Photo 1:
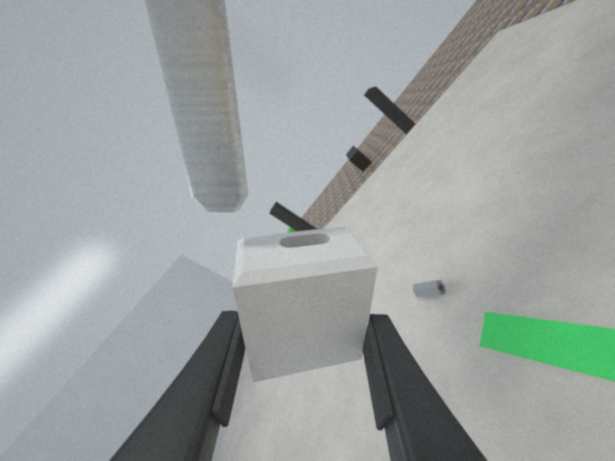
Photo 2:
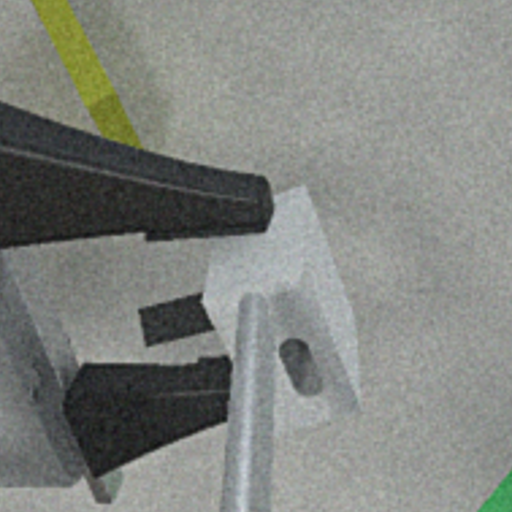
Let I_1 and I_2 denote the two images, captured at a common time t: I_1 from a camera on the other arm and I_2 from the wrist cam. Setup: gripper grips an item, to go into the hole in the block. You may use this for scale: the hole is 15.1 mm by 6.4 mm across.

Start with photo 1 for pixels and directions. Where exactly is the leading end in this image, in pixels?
(223, 209)
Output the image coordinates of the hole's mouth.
(304, 240)
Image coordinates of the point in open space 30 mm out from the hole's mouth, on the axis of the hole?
(303, 129)
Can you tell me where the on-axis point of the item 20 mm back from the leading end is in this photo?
(207, 123)
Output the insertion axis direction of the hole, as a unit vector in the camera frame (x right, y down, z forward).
[0.01, 0.88, 0.48]
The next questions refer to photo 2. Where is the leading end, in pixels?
(258, 314)
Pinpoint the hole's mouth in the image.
(301, 368)
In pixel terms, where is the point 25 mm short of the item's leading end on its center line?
(253, 397)
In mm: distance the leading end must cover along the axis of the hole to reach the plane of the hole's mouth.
11.9 mm
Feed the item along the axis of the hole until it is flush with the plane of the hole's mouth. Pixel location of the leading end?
(261, 282)
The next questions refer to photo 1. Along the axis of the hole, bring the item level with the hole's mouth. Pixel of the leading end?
(231, 249)
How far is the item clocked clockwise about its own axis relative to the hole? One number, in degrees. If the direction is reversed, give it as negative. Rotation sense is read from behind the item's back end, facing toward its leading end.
12
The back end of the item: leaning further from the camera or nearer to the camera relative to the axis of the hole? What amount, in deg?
1° further
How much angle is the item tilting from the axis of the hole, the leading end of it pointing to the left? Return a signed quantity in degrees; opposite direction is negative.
1
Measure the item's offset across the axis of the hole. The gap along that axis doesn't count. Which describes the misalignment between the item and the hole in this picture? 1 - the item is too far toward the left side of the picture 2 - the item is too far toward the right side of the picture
1
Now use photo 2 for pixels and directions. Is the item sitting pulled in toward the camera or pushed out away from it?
Pulled in toward the camera, 19.1 mm.
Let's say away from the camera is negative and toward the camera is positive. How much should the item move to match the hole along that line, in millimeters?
-19.1 mm
